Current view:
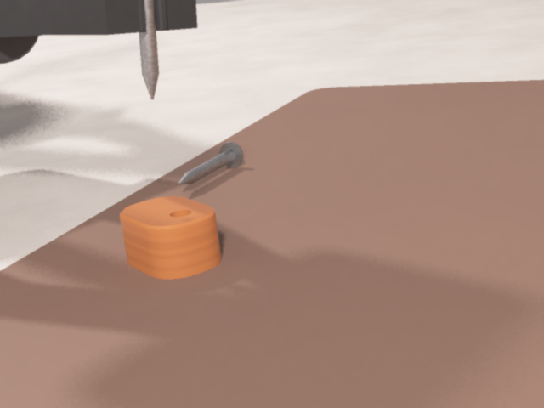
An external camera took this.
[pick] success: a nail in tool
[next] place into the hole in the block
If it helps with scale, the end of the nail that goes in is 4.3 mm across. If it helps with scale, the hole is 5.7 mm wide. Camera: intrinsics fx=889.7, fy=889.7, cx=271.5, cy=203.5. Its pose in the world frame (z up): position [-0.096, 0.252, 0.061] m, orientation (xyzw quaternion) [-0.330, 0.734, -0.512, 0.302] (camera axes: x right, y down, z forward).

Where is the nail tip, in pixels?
(152, 99)

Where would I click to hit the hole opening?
(180, 213)

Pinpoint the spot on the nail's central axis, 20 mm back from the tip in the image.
(146, 17)

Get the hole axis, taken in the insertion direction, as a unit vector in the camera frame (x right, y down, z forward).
[0.11, 0.95, 0.29]

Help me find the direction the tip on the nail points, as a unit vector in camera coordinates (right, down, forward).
[0.04, 0.97, 0.23]

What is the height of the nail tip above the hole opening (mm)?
30 mm

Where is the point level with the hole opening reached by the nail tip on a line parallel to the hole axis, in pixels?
(169, 212)

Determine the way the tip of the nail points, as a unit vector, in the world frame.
[-0.01, 0.09, -1.00]

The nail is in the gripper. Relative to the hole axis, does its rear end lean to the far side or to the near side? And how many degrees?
far side, 3°

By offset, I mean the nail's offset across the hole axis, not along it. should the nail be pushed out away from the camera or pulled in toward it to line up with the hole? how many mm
pulled in toward the camera, 2 mm

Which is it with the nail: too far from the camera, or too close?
Too far from the camera, 2 mm.

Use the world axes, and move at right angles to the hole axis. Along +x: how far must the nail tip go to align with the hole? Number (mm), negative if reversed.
-3

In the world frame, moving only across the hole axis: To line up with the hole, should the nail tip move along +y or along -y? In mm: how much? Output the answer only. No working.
-y, 1 mm

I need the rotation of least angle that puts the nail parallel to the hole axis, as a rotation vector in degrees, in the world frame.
[-5, -1, 0]

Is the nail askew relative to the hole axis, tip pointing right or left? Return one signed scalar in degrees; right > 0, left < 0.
-4

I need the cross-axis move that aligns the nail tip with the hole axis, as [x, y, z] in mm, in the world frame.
[-3.5, -1.3, 0.0]
